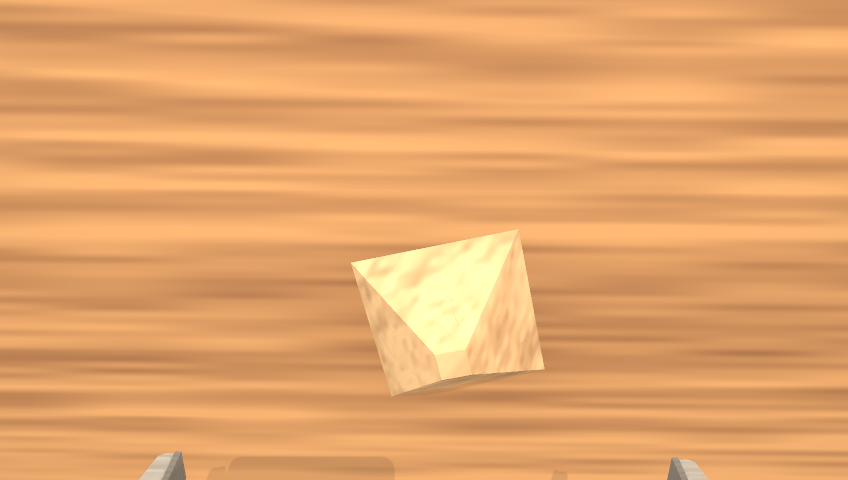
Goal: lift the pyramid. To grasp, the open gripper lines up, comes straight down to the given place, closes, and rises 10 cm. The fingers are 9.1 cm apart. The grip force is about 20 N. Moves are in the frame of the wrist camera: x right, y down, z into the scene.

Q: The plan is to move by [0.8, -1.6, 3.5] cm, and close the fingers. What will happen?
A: It slips out of the fingers as they lift.

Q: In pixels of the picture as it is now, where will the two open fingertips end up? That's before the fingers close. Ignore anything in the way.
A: [268, 351] and [650, 355]

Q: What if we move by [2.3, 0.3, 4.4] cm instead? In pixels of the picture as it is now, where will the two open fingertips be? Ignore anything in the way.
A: [337, 421] and [700, 425]

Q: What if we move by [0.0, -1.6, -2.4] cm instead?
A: [131, 408] and [722, 415]

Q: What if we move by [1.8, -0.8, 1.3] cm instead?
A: [293, 404] and [734, 409]
